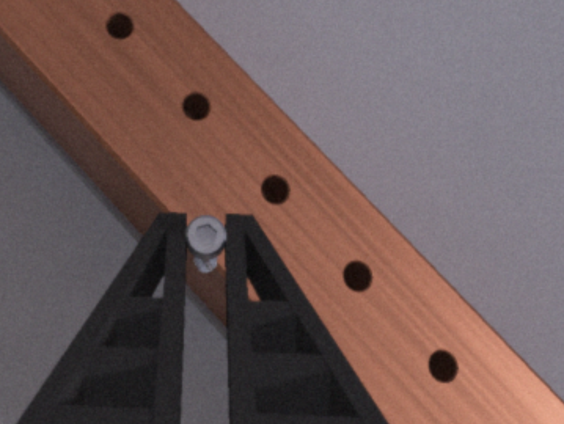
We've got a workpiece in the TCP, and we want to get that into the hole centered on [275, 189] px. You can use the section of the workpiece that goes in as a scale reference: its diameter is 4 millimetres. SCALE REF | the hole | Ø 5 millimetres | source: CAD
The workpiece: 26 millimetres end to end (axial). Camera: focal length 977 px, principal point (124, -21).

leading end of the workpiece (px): (205, 261)
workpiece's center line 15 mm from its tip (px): (205, 247)
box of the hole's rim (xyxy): [262, 175, 288, 203]
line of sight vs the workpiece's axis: 9°
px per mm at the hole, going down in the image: 5.6
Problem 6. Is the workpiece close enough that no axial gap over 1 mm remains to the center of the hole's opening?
yes
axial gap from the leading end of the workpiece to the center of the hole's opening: 0.5 mm
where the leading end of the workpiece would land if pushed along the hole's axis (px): (205, 261)
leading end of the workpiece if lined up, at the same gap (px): (276, 189)
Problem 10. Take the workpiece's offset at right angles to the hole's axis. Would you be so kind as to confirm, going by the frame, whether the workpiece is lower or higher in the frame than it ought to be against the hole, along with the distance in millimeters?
Lower, 12.7 mm
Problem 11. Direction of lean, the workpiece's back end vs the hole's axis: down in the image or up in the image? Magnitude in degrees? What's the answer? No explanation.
5° up
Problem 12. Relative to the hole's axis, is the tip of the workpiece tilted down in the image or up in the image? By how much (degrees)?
5° down
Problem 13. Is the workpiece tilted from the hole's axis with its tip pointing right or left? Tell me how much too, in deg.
11° right
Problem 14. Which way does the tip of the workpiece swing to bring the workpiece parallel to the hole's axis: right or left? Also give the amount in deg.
11° left
